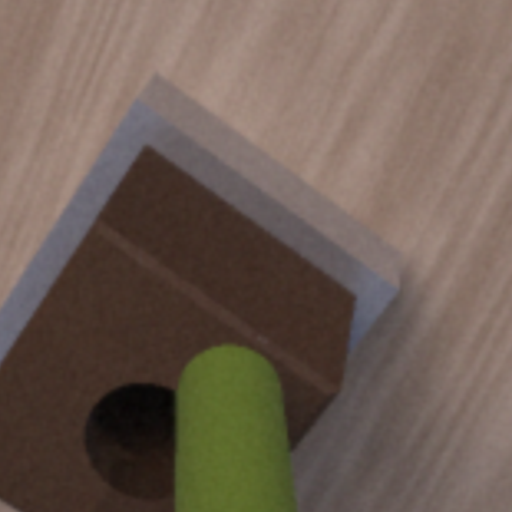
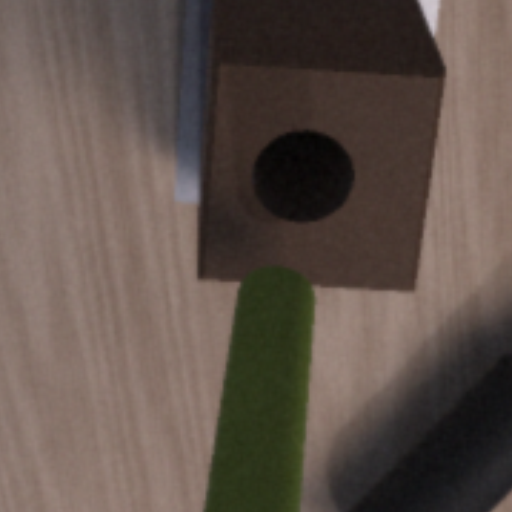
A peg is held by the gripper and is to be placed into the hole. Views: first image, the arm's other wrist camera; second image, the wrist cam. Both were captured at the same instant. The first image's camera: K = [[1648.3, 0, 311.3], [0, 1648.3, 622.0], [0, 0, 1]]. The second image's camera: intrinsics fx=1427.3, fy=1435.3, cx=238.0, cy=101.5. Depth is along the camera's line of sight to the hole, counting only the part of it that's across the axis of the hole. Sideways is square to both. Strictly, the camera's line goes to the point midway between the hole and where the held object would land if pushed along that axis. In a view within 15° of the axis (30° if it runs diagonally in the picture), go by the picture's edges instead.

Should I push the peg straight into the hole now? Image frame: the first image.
Not yet. Tilt the peg's back end 7 degrees to the left and 4 degrees away from the viewer, pivoting on its tip. Move the peg 5.5 mm to the left and 11.0 mm away from the viewer. Then guide it straight in.
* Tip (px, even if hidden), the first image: (229, 393)
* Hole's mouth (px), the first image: (147, 442)
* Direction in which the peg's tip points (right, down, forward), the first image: [-0.06, -0.48, 0.88]
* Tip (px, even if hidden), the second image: (276, 295)
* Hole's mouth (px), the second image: (303, 177)
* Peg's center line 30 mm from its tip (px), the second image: (256, 475)
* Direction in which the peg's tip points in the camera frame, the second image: [0.09, -0.48, 0.88]
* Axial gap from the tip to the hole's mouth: 7.5 mm
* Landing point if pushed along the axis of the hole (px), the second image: (274, 264)
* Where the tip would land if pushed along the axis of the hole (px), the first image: (239, 362)
